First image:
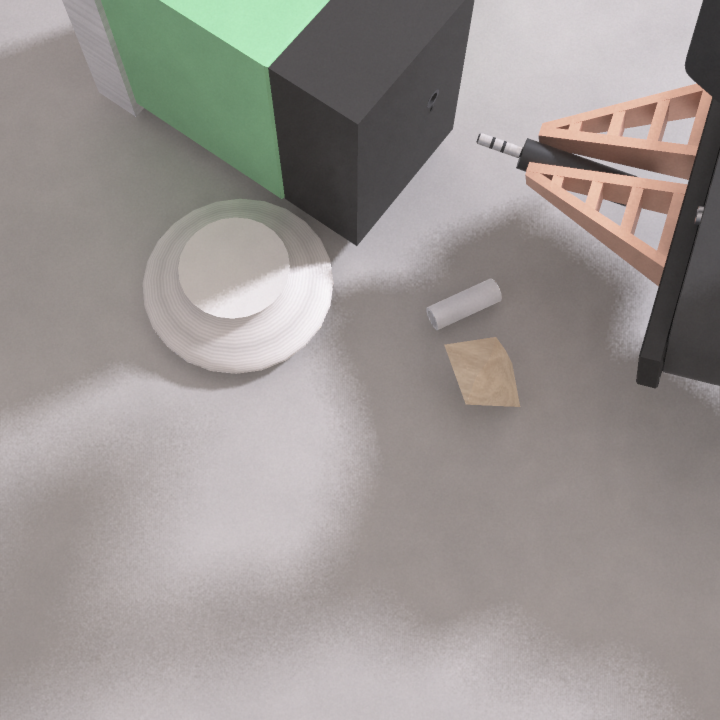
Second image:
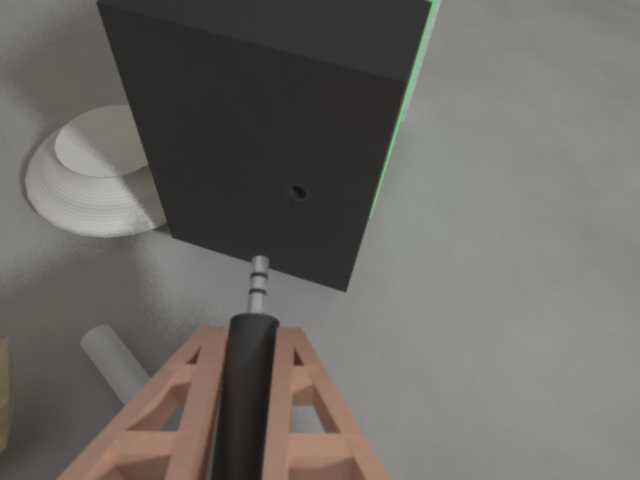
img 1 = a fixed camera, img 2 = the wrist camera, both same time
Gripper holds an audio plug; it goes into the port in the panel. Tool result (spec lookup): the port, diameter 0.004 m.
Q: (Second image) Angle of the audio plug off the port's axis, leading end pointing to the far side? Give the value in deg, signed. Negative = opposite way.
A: 0

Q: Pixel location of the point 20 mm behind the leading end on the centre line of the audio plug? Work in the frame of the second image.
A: x=252, y=353

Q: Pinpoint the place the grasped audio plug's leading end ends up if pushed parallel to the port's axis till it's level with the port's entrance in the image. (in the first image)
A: x=429, y=107

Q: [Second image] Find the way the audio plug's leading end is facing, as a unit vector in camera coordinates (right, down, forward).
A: [0.01, -0.86, 0.52]

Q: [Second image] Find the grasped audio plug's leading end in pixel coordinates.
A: x=260, y=257

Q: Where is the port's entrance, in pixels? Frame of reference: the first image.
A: x=433, y=98

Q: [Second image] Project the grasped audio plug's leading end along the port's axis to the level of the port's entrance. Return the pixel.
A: x=289, y=197

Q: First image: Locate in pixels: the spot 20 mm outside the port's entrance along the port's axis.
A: x=488, y=132

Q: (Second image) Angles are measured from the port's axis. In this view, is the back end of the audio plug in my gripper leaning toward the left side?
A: No

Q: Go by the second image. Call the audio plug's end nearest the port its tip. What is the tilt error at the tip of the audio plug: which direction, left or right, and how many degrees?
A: Left, 18°

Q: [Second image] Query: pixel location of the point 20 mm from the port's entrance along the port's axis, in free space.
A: x=264, y=261

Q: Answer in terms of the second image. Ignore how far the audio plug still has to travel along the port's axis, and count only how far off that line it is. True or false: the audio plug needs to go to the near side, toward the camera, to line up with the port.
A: True

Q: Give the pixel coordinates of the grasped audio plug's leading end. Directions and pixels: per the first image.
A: x=477, y=137

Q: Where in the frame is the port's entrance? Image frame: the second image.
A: x=297, y=192

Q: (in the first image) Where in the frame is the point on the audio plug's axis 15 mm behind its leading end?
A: x=524, y=154

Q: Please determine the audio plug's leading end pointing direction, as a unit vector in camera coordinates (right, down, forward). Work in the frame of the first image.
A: [-0.94, -0.34, 0.03]

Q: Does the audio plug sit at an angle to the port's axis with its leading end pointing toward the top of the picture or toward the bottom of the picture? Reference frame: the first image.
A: down

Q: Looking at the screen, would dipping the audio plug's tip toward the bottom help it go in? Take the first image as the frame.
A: No
